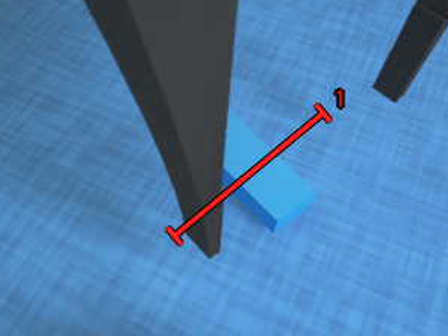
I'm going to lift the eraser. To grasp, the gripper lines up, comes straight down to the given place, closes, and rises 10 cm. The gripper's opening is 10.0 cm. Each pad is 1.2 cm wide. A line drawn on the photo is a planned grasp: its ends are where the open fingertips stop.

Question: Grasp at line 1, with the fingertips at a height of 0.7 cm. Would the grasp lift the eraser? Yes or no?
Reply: Yes
